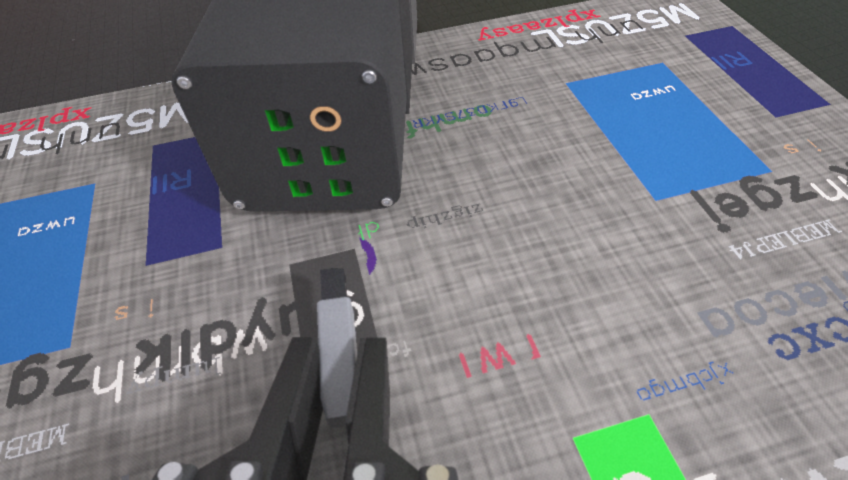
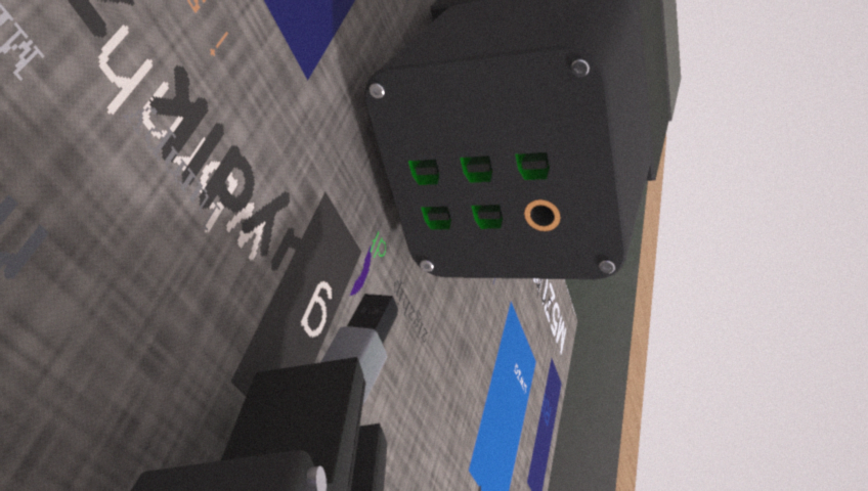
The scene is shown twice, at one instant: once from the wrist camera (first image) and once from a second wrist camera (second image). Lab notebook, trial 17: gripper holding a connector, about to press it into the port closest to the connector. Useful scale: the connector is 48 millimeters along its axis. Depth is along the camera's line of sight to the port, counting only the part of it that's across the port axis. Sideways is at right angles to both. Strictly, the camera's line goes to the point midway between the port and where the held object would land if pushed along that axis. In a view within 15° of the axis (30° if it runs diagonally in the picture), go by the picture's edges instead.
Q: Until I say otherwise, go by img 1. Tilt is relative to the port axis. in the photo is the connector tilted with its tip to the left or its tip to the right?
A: left
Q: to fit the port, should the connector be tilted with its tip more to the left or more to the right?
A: right
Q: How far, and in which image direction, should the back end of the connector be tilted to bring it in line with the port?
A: 10° to the left
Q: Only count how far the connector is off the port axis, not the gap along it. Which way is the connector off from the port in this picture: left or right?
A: right
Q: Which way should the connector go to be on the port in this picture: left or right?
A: left
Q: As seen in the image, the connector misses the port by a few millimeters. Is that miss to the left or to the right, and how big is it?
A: To the right, 1.8 mm
